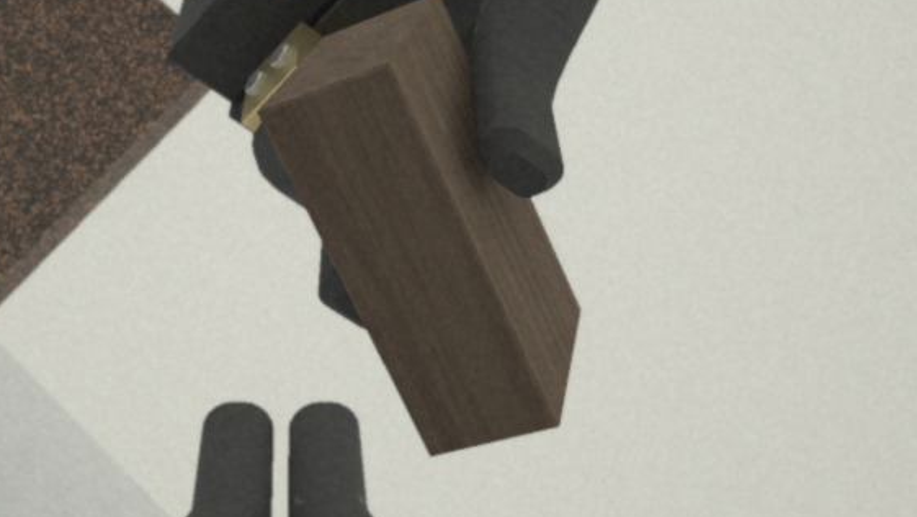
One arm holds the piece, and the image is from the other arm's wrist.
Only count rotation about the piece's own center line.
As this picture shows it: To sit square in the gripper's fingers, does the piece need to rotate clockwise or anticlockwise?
anticlockwise
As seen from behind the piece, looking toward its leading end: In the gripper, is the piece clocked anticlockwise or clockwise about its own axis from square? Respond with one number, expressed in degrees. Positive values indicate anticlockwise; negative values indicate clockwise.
23
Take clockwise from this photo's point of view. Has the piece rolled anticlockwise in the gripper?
no
